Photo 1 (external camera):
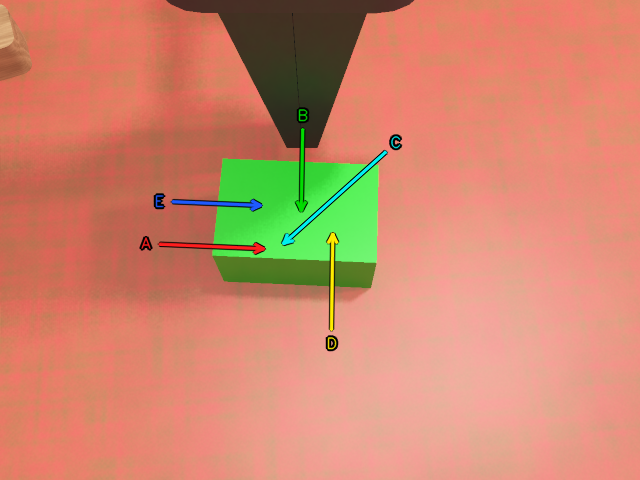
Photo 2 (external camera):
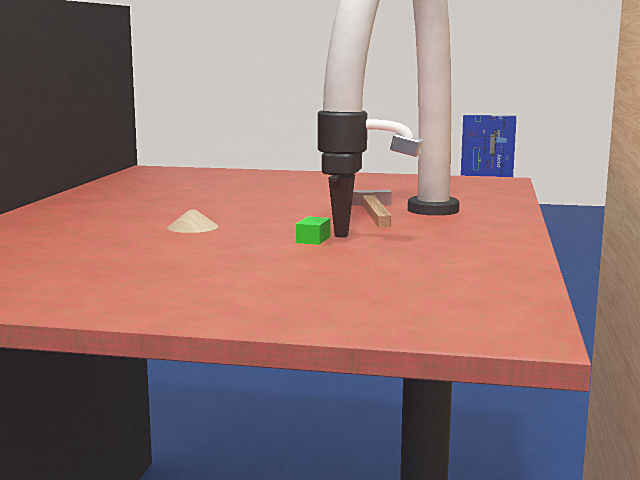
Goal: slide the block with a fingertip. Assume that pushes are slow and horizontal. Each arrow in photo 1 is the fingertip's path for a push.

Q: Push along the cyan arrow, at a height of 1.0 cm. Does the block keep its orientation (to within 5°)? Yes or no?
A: No
